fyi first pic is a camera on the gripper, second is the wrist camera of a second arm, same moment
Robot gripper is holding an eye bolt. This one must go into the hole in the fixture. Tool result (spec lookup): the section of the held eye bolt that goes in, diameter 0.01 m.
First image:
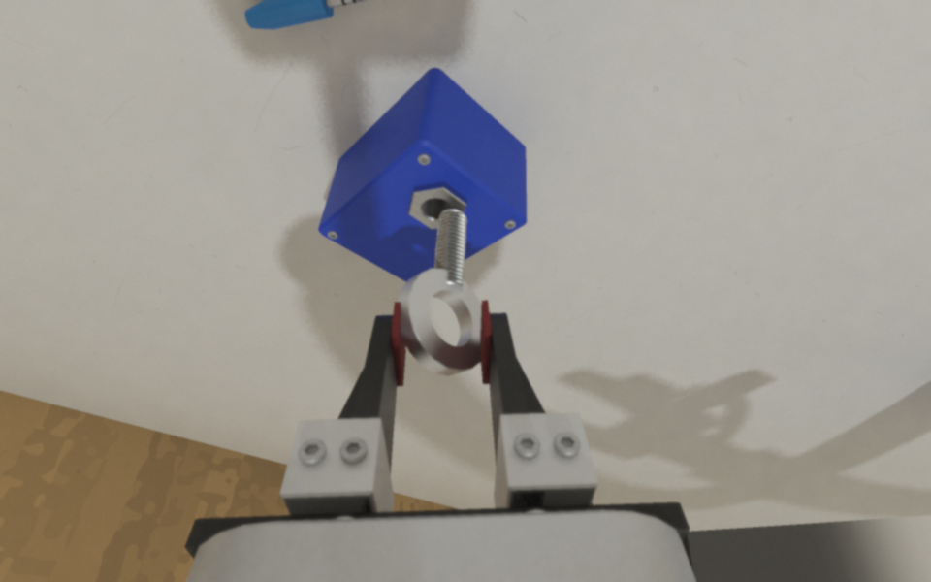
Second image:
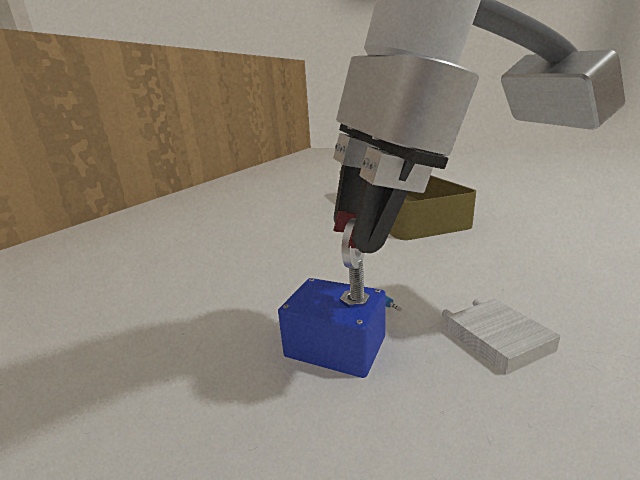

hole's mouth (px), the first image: (437, 210)
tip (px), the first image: (453, 217)
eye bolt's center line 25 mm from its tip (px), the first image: (448, 276)
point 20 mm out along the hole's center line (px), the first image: (431, 254)
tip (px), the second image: (357, 297)
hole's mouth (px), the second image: (354, 296)
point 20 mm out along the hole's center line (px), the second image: (353, 271)
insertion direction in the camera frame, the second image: [0.06, 0.92, 0.39]
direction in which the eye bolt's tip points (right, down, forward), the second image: [0.08, 0.91, 0.41]
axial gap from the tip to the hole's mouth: 3 mm
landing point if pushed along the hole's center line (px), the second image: (357, 300)
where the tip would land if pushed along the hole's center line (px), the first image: (453, 211)
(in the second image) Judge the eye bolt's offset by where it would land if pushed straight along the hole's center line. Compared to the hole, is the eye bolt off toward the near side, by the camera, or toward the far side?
Toward the near side, 6 mm.
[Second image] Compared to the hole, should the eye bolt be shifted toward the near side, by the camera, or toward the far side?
Toward the far side, 6 mm.
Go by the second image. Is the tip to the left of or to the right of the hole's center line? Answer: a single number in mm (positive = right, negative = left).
2
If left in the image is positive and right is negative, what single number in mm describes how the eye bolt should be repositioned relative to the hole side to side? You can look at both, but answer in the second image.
+2 mm
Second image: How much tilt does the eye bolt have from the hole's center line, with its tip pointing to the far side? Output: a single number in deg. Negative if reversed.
1
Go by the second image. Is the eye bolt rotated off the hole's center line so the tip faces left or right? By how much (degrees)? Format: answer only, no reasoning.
1° right
